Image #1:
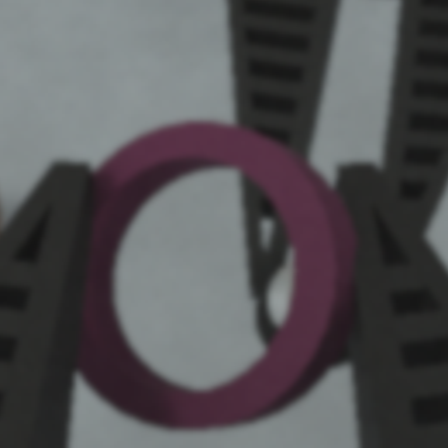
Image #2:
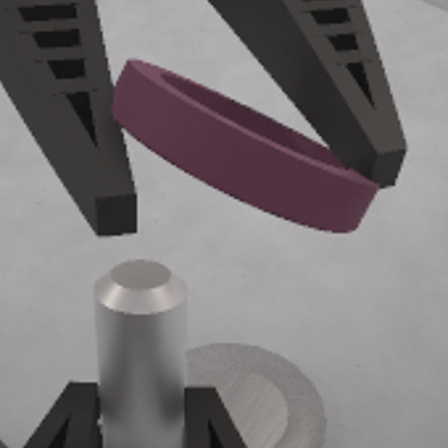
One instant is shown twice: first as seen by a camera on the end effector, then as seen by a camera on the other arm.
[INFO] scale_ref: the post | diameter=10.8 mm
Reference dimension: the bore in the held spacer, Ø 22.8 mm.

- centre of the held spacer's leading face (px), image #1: (210, 278)
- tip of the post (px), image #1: (318, 297)
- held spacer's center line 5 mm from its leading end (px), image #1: (179, 273)
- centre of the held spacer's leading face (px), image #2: (232, 164)
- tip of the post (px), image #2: (140, 274)
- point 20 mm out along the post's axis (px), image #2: (139, 106)
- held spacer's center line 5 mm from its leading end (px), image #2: (253, 123)
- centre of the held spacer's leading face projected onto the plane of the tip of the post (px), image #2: (227, 269)
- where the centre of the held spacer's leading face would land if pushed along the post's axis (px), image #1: (225, 291)

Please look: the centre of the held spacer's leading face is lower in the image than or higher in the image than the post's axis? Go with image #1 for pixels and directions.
higher

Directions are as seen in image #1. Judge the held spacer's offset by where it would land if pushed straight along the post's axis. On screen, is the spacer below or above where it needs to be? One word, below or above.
above

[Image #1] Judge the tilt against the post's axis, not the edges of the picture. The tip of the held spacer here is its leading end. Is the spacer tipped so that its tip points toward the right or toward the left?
Its tip points toward the right.

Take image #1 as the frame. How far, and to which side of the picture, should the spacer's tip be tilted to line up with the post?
26° to the left

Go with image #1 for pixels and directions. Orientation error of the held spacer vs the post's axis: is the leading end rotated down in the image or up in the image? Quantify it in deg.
1° up
